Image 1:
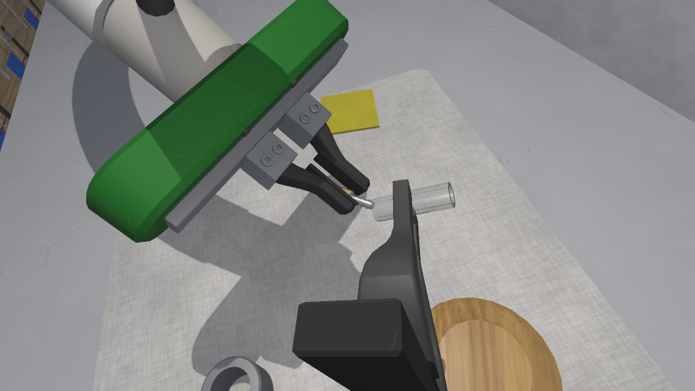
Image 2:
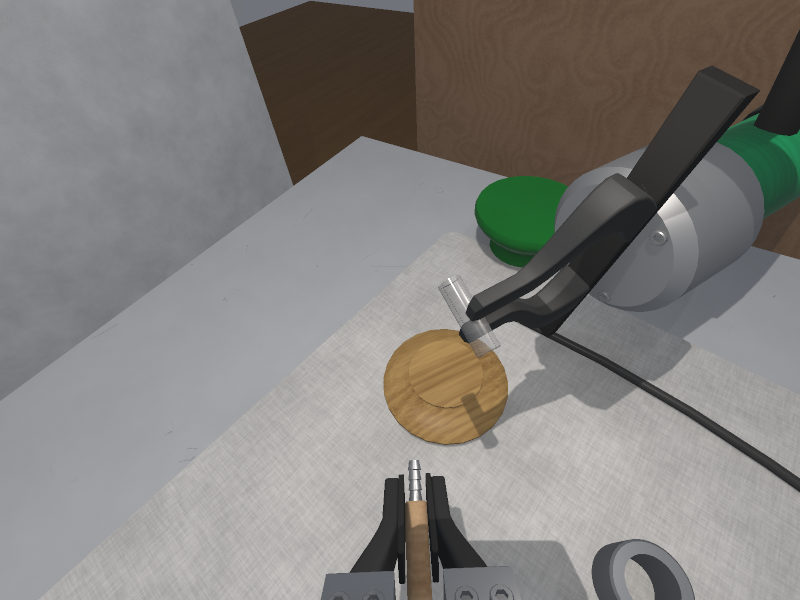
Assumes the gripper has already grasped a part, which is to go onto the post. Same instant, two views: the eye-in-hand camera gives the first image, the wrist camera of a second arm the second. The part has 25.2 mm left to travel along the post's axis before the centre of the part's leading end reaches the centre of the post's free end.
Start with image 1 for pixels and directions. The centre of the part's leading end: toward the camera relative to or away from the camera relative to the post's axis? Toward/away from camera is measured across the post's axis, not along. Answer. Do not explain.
Toward
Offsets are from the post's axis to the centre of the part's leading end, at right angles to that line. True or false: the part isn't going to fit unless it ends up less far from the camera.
False
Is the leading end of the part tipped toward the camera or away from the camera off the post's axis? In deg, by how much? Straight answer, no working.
0°
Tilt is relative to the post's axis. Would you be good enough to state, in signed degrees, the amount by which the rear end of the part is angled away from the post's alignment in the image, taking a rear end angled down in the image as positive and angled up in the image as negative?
-28°
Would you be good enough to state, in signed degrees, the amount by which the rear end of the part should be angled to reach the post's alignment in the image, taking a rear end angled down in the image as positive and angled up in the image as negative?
+28°
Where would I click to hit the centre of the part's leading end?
[376, 210]
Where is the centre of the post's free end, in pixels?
[372, 205]
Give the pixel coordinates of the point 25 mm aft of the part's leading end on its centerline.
[448, 195]
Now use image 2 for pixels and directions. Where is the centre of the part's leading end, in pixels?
[489, 351]
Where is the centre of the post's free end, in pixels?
[414, 460]
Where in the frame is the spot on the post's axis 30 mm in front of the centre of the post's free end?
[410, 382]
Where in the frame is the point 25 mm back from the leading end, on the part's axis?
[450, 284]
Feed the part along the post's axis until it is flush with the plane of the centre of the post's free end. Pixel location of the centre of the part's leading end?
[503, 436]
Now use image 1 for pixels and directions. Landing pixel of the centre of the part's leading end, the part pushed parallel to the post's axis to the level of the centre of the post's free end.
[319, 190]
